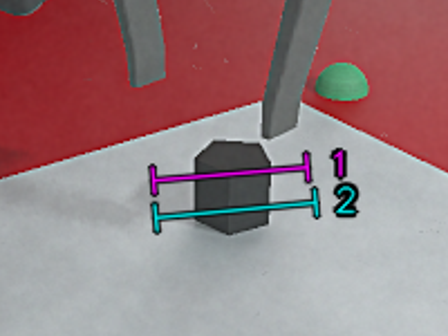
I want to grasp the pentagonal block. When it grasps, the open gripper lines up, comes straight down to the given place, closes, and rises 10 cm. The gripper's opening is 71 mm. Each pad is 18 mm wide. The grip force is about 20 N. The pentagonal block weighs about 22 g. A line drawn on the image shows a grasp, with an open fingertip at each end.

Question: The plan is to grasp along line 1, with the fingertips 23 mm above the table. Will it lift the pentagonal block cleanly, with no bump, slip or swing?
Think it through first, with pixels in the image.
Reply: Open fingertips: (153, 180) and (307, 167)
Way in: clear.
The fingers overlap it by 8 mm from their tips.
Width at the pads: 32 mm
Once gripped, the pads press on it head-on.
Weight: about 22 g
Center of mass: (233, 186), 2 mm horizontally from the middle of where it's gripped
The pads can hold that.
Answer: Yes
